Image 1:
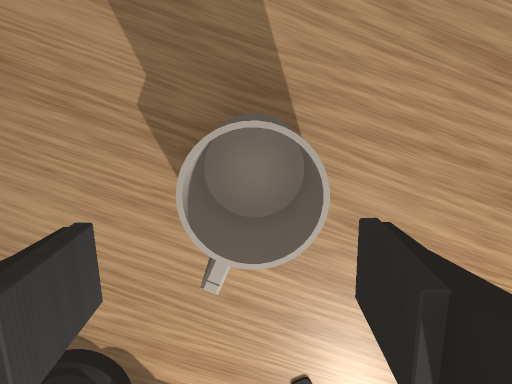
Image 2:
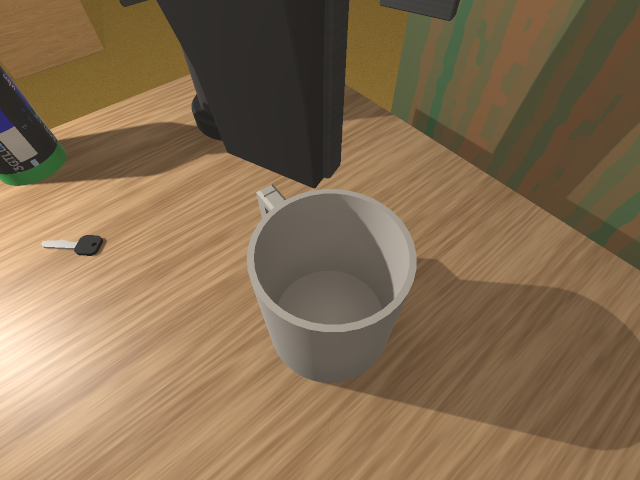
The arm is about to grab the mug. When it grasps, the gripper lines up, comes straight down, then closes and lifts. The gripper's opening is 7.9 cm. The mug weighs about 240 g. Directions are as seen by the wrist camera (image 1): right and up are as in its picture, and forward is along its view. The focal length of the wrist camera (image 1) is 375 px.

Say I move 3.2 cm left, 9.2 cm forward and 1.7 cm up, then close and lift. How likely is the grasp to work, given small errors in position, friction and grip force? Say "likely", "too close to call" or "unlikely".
too close to call
